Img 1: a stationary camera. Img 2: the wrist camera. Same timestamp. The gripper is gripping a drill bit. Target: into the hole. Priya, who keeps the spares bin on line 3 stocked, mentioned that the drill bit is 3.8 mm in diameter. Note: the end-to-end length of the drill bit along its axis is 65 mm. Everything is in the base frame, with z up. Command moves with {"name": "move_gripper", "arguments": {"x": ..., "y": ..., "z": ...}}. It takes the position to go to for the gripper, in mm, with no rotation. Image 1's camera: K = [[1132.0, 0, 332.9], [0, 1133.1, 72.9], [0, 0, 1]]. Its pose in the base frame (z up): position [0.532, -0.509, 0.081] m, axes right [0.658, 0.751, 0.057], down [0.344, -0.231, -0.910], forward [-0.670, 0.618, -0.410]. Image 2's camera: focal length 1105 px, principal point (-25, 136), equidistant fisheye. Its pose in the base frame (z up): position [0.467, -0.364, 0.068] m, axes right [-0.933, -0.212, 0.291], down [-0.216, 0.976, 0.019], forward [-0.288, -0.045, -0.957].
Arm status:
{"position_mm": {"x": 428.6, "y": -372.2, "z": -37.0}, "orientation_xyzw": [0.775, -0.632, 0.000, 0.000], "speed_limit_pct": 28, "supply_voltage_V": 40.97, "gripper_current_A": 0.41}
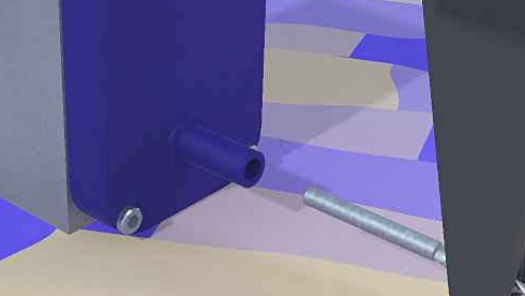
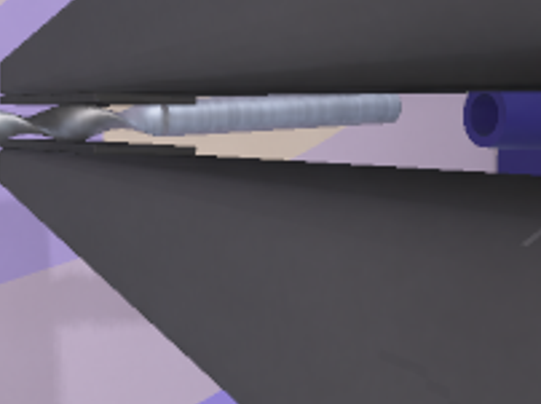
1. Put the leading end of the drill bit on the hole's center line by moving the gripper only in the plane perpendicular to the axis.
{"name": "move_gripper", "arguments": {"x": 428.5, "y": -371.6, "z": -37.3}}
